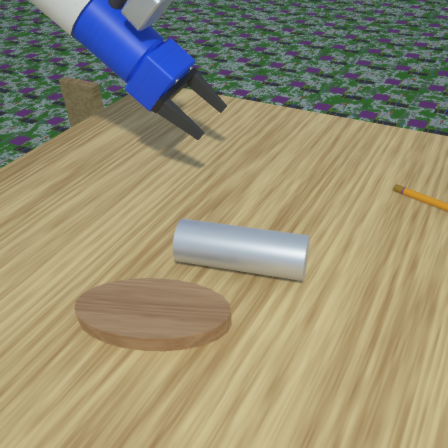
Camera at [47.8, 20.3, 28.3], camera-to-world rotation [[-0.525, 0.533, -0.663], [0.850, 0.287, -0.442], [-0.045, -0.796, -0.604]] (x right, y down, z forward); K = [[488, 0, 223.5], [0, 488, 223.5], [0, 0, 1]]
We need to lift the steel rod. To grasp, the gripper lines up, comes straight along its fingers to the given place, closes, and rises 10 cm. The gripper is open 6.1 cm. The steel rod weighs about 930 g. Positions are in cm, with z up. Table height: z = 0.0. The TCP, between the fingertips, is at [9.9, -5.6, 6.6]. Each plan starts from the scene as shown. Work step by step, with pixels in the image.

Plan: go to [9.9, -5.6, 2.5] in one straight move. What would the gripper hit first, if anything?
Path of the gripper's tip: [213, 122] to [215, 158]
Height above the table: 6.6 cm to 2.5 cm
Nothing is in the way.
Answer: Nothing

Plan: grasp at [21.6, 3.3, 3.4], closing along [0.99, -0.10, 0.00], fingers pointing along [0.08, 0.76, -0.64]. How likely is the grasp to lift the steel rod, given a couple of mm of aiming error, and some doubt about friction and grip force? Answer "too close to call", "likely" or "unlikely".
Open fingertips: [205, 256] and [250, 218]
Their height above the table: 3.4 cm
Way in: clear.
The fingers overlap it by 1.2 cm from their tips.
They meet a corner or a slope.
That's too steep for friction to hold.
Answer: unlikely

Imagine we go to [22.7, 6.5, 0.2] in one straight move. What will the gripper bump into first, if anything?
Path of the gripper's tip: [213, 122] to [257, 286]
Height above the table: 6.6 cm to 0.2 cm
After 10.0 cm, a finger hits the steel rod at [217, 224].
Answer: The steel rod

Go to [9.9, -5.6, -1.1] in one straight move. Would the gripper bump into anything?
Path of the gripper's tip: [213, 122] to [217, 186]
Height above the table: 6.6 cm to -1.1 cm
After 6.4 cm, a finger hits the table at [203, 192].
Answer: Yes.
